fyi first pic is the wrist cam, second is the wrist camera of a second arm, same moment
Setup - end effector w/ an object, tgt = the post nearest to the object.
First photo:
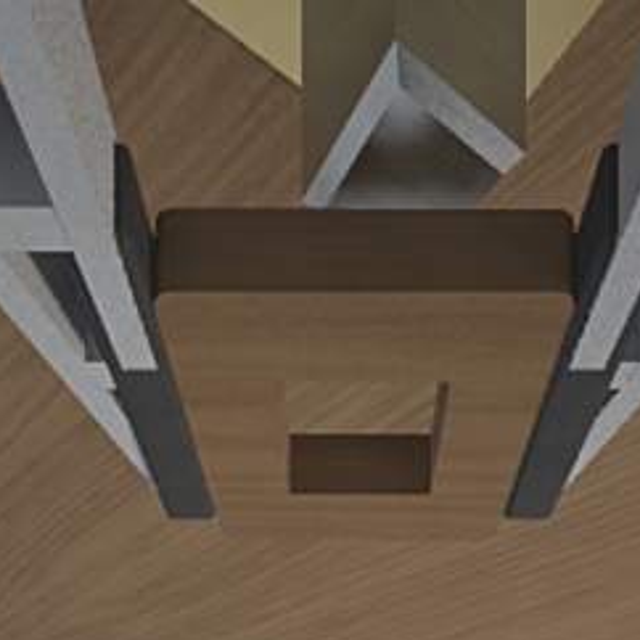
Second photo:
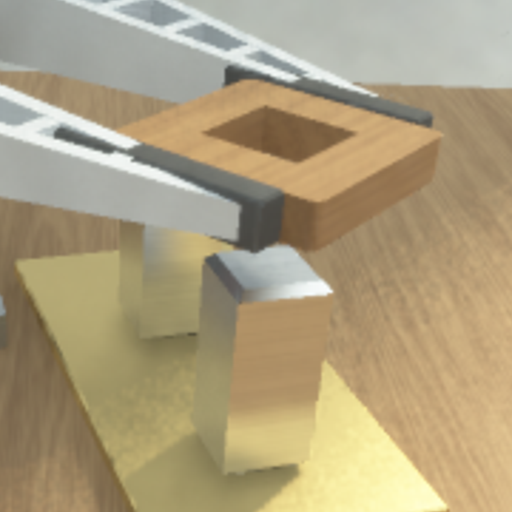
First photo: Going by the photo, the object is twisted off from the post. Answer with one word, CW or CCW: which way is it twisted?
CCW

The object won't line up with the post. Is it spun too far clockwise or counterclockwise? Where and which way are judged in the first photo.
It's spun 34° too far counterclockwise.

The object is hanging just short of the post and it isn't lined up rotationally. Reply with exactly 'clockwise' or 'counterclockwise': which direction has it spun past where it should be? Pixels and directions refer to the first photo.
counterclockwise

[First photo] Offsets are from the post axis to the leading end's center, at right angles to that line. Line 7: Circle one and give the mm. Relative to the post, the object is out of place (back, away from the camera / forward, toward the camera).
Back, away from the camera, 2.8 mm

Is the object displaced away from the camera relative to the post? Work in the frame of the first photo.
Yes

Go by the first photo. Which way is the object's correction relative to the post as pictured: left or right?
Right

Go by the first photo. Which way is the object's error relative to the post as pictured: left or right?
Left

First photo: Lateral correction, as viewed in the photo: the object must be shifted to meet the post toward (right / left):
Right
